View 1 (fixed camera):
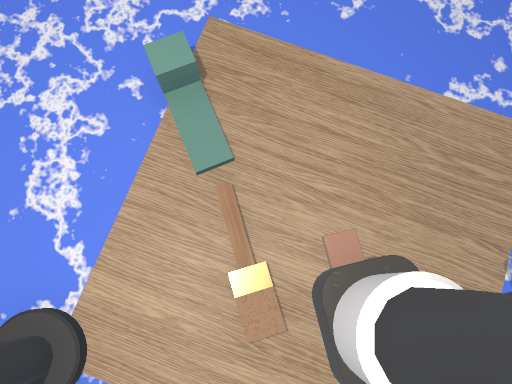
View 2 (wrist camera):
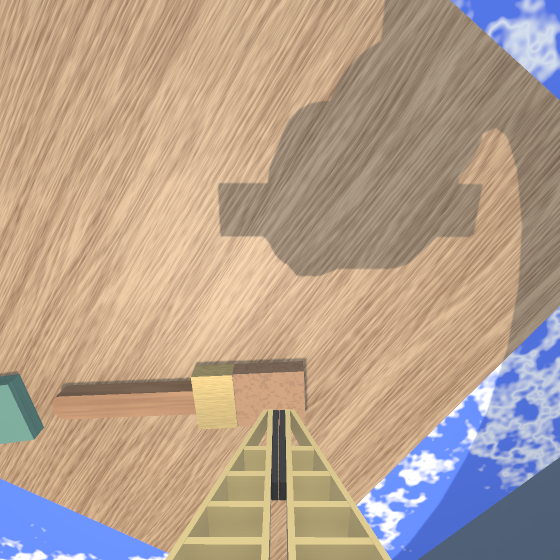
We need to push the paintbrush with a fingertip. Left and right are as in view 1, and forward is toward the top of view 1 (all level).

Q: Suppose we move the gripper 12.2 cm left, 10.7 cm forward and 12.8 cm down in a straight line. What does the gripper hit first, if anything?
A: The paintbrush
